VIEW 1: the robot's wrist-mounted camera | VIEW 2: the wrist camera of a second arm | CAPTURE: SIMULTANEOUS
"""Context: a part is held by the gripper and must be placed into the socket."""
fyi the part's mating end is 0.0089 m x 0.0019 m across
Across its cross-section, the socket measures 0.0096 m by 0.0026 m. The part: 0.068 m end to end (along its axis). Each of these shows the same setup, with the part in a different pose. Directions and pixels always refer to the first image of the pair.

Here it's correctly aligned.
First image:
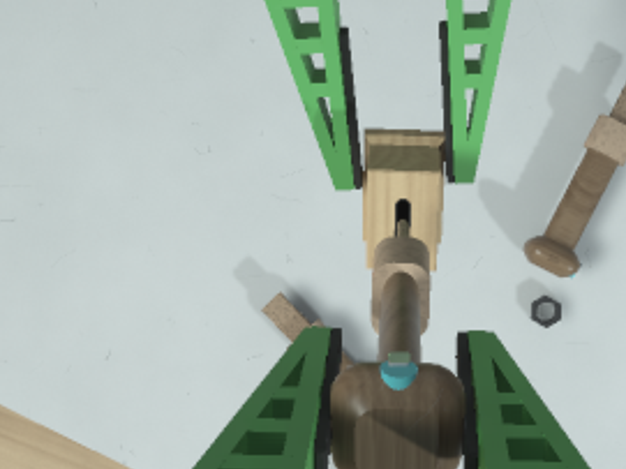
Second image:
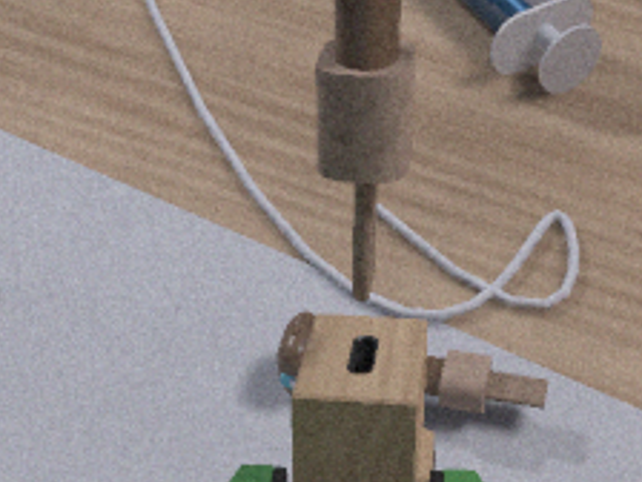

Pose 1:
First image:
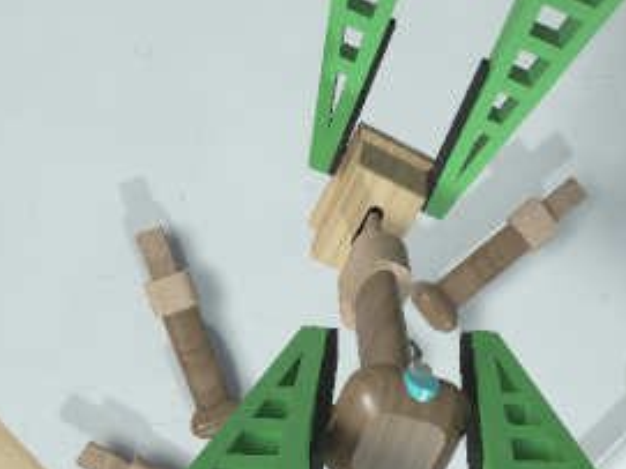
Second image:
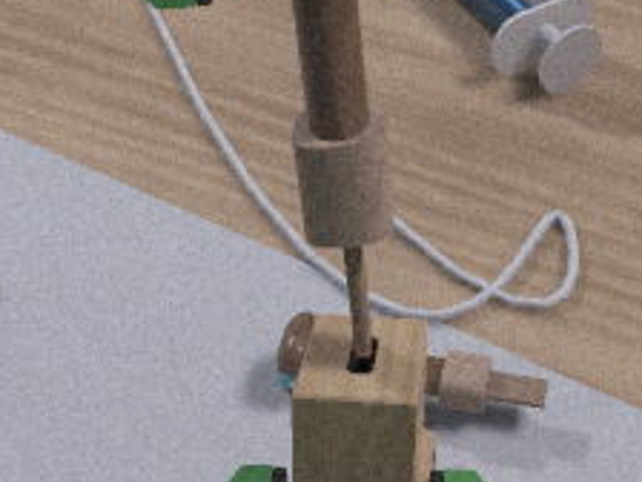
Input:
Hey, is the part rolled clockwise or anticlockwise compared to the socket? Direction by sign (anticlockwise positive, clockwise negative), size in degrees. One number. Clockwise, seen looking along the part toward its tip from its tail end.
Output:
6
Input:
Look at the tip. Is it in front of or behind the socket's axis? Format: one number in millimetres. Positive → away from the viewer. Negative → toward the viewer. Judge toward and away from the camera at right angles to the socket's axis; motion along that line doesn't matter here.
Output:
0
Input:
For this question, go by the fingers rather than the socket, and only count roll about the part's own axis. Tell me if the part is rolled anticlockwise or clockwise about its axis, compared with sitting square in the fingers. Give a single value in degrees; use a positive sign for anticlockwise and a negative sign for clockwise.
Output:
-21
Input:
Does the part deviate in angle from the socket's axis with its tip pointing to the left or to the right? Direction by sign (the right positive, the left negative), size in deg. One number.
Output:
-6
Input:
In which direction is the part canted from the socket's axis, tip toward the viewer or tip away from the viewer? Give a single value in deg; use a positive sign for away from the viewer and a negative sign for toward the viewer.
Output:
-2

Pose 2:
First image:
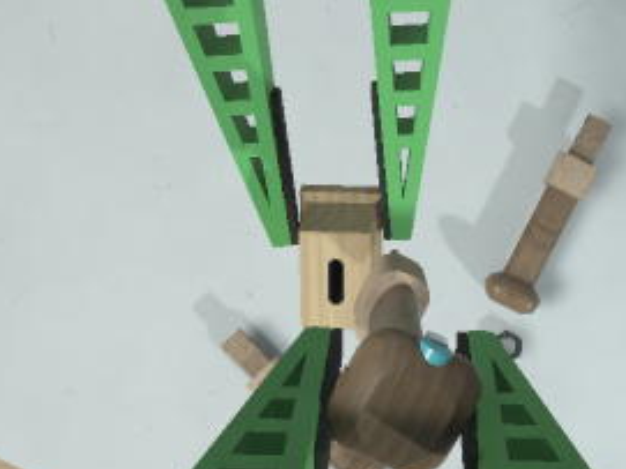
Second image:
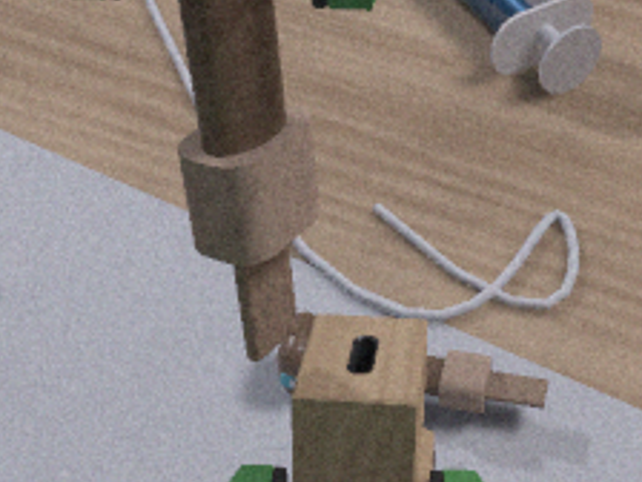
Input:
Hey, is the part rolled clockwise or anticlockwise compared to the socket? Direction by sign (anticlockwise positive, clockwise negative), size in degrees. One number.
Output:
-26
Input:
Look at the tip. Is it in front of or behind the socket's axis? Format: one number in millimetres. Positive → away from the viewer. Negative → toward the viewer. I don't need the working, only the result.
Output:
-6
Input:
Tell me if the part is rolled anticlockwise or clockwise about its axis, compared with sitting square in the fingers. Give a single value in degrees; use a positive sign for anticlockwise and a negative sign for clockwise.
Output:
-26
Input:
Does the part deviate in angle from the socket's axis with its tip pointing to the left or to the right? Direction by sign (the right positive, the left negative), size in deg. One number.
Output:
-3
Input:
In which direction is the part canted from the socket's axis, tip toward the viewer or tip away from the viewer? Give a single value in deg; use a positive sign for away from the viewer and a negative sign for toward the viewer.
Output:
9

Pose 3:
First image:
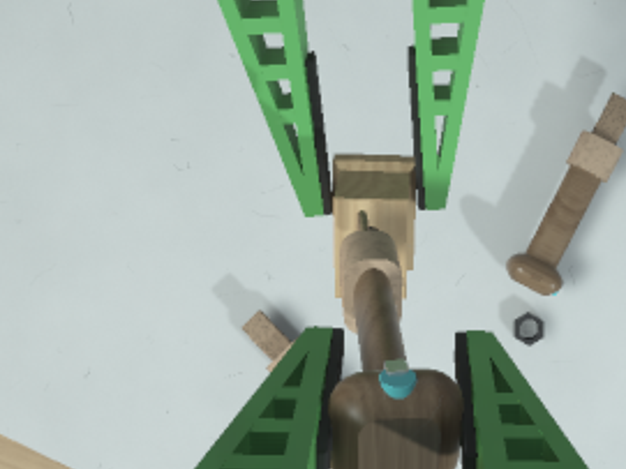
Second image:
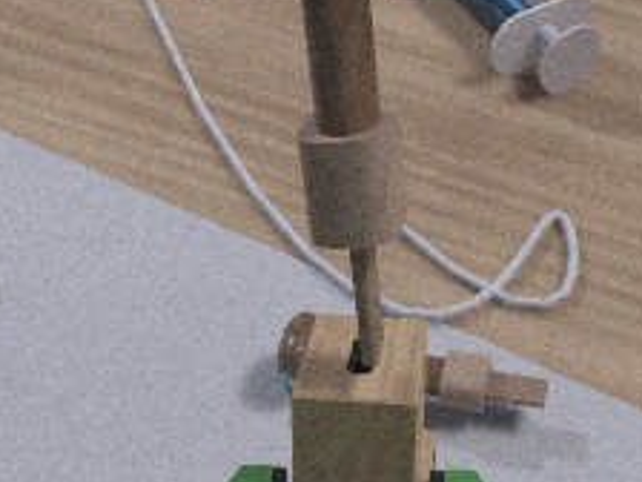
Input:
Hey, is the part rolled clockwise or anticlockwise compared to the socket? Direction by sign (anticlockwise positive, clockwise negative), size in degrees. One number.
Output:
0
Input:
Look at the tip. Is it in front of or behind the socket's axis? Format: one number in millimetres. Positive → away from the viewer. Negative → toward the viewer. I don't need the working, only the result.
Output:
-6
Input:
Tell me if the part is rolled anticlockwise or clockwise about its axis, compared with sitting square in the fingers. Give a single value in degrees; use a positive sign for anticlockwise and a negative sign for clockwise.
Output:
0
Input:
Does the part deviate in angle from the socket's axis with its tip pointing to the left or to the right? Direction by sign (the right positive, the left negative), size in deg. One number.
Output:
-7
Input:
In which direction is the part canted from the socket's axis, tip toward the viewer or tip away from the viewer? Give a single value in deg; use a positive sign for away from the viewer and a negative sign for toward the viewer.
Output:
-2

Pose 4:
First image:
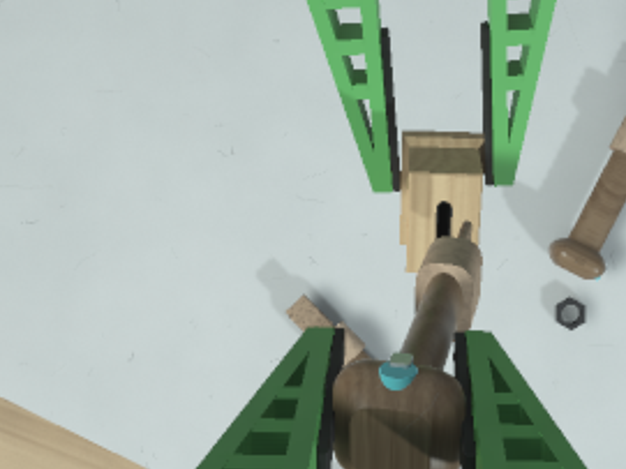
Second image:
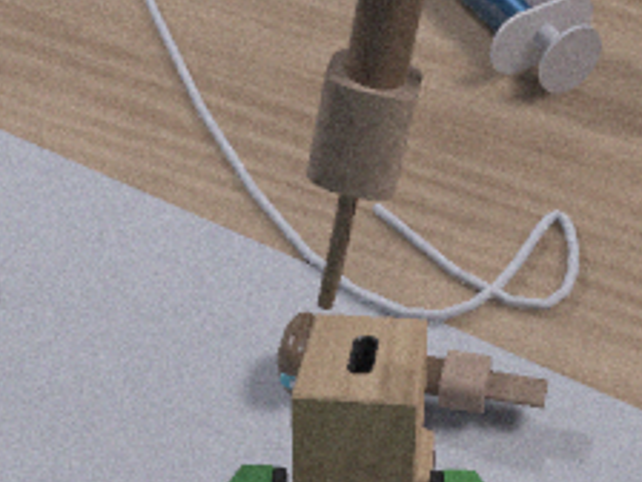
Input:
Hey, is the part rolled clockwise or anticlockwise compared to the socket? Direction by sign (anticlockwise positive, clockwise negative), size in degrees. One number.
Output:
0
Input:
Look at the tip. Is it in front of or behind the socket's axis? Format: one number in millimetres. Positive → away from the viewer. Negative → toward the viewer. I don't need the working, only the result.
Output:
1
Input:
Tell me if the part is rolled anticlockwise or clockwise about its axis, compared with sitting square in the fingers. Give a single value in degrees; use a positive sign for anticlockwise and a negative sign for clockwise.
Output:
0
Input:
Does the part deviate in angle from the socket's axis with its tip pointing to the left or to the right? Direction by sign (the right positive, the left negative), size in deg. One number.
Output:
11
